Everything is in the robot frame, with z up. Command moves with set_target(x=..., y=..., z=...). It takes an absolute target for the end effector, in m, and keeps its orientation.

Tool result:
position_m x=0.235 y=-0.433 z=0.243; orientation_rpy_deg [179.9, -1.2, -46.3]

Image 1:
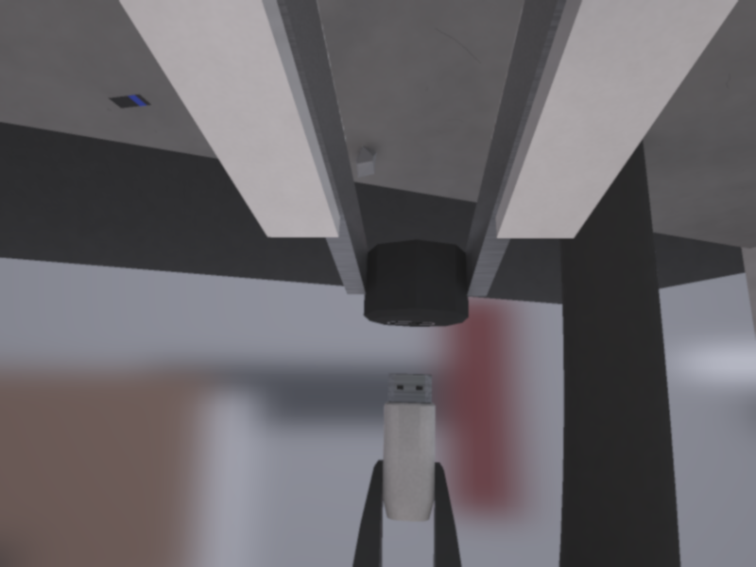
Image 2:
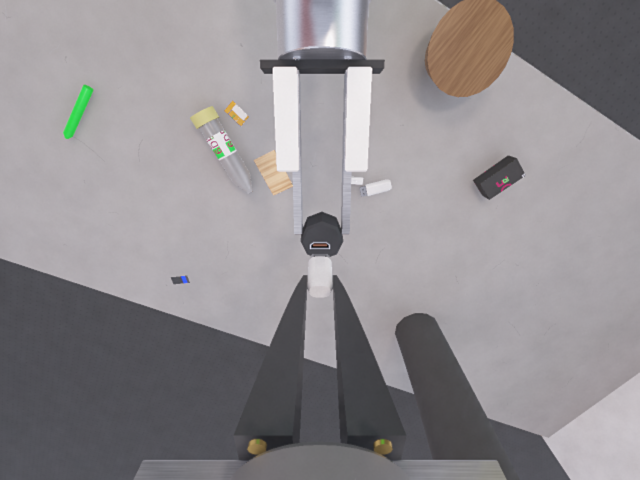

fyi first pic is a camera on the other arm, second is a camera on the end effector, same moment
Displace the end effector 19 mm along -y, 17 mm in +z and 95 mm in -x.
set_target(x=0.140, y=-0.452, z=0.260)
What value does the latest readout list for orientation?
[179.9, -1.2, -46.3]
